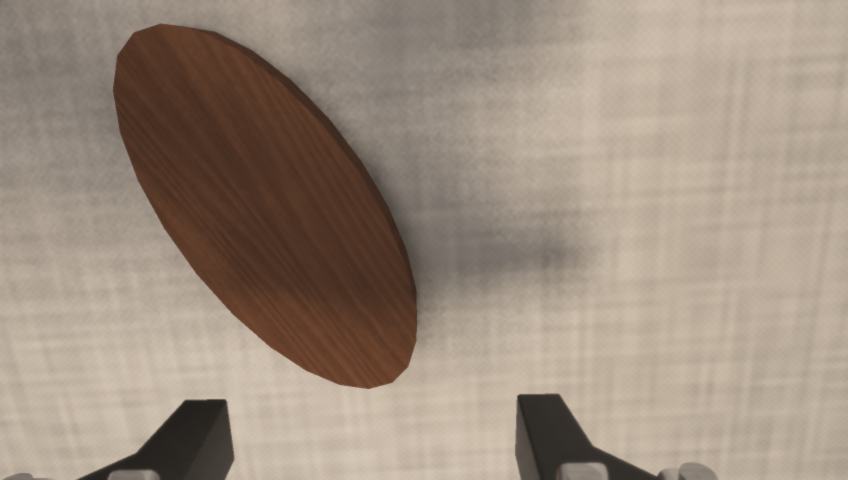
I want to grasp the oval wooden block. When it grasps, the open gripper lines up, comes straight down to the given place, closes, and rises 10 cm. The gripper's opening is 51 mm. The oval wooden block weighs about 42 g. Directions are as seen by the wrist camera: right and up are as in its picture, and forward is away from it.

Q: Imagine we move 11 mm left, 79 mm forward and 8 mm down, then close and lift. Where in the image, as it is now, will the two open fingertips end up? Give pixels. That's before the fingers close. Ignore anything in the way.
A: (278, 374) and (441, 371)

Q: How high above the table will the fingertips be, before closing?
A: 8 mm

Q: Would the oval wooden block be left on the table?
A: Yes

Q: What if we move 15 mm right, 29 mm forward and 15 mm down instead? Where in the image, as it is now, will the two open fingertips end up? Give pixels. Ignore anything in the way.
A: (338, 454) and (561, 451)

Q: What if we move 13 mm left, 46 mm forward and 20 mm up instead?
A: (239, 294) and (437, 291)

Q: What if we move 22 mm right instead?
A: (352, 430) and (637, 426)
